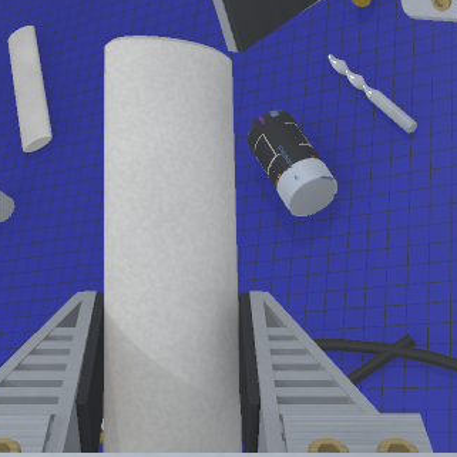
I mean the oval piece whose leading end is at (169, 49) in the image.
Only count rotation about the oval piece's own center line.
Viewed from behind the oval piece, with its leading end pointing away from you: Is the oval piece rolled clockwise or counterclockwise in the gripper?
Clockwise
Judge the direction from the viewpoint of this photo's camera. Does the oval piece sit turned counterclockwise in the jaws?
No
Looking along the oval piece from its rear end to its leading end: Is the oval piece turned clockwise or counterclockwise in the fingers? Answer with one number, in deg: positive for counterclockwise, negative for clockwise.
-20
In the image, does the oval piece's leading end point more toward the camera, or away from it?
Away
